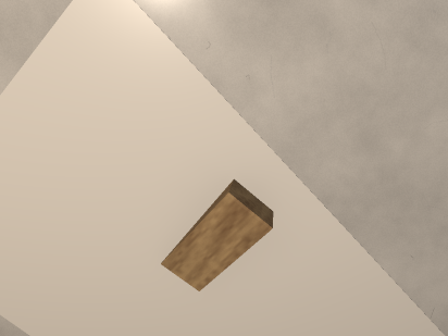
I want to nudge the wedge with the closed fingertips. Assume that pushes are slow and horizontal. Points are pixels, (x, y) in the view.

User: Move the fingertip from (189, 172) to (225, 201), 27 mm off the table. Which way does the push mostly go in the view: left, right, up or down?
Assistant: right

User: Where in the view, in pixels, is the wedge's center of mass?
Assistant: (224, 232)

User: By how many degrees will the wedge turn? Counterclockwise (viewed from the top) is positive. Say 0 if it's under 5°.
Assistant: -8
